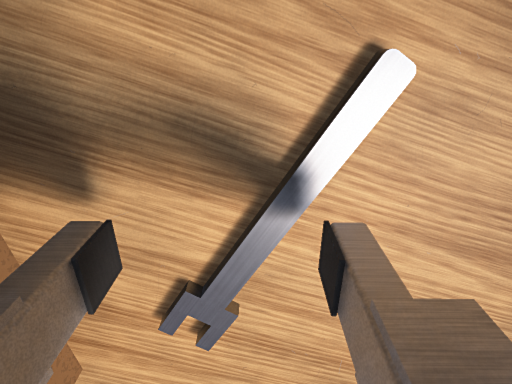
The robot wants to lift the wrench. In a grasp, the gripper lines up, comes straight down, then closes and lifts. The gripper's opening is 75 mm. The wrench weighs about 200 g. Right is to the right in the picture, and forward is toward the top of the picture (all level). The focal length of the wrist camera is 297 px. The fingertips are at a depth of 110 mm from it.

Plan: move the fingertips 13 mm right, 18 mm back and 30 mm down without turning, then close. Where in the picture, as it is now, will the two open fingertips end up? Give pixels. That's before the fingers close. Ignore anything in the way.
[178, 239] and [332, 240]

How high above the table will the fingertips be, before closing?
6 mm

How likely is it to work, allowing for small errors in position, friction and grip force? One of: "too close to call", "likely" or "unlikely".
likely
